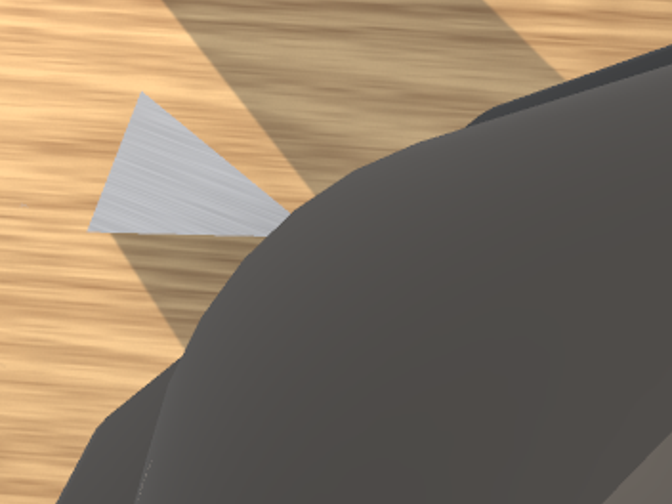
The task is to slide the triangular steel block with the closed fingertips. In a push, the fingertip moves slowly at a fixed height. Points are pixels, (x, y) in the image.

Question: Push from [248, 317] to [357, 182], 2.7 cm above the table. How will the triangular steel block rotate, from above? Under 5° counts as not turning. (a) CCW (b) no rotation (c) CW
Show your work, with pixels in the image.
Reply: In the image, it goes mostly up.
The center of mass is at [185, 187].
The push's line passes right of the center of mass.
Pushing up, right of the center of mass, turns it counterclockwise.
Answer: a
